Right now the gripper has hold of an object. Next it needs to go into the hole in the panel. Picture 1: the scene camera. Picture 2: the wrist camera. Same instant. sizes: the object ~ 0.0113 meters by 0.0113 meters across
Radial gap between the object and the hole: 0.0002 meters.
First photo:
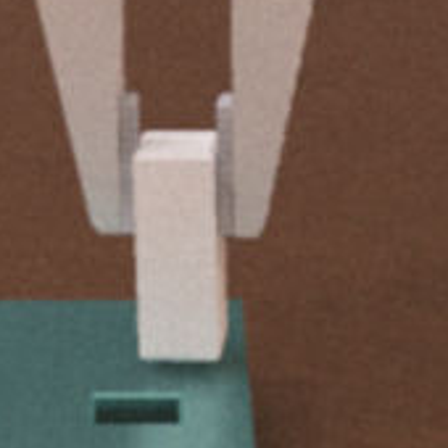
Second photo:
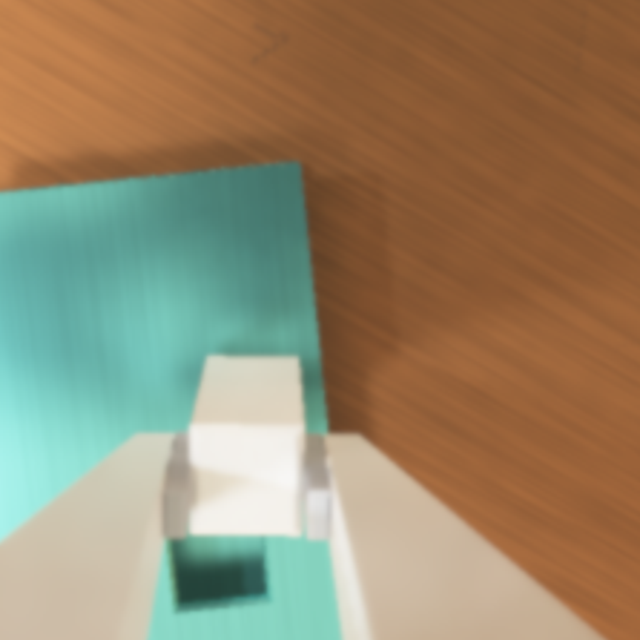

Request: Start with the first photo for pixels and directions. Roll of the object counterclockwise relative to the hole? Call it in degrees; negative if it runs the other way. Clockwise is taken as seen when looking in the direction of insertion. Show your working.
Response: Across its tip, its midline runs from x=150, y=347 to x=217, y=349
Matched to the hole, that would run from x=150, y=348 to x=217, y=347
So it's rolled about 7° clockwise
Answer: -7

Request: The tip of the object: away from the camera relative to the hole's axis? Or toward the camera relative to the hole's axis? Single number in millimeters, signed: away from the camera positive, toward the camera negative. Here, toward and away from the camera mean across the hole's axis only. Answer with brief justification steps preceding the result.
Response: The first photo: tip at x=183, y=348, hole at x=136, y=408
The second photo: tip at x=252, y=399, hole at x=217, y=560
Let g be the gap along the axis, d the offset away from the first photo's camera, and s the offset to the right in the first photo
s ≈ 6.8 mm
In the first photo it looks 8.8 mm out along the axis: 0.94 g + 0.34 d = 8.8
In the second photo it looks -19.8 mm out along the axis: 0.33 g - 0.92 d - 0.2 s = -19.8
Solving: g = 1.9 mm, d = 20.7 mm
Answer: 20.7

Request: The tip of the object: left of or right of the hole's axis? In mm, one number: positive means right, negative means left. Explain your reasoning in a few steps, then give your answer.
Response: Tip at x=183, y=348, hole at x=136, y=408
Gap along the axis ≈ 1.8 mm
Pushed straight in, it lands at x=183, y=359
Its miss has a component of 48.0 px right
Scale that way ≈ 7.08 px/mm
Offset = 48.0 / 7.08 = 6.8 mm
Answer: 6.8

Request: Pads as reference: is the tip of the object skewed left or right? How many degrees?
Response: Right, 1°
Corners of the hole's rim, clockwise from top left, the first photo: x=95, y=394, x=178, y=394, x=179, y=422, x=93, y=422
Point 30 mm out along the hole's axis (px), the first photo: x=133, y=202
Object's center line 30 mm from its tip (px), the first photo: x=178, y=153
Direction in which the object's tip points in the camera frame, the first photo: [0.09, 0.94, 0.32]
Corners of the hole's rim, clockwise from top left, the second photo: x=167, y=520, x=258, y=511, x=267, y=599, x=177, y=609
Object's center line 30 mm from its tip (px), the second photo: x=247, y=477
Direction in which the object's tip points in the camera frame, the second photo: [0.00, -0.12, 0.99]
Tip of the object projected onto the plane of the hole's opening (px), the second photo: x=252, y=396

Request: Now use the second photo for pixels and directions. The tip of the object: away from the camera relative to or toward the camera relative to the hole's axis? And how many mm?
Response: Toward, 21.6 mm
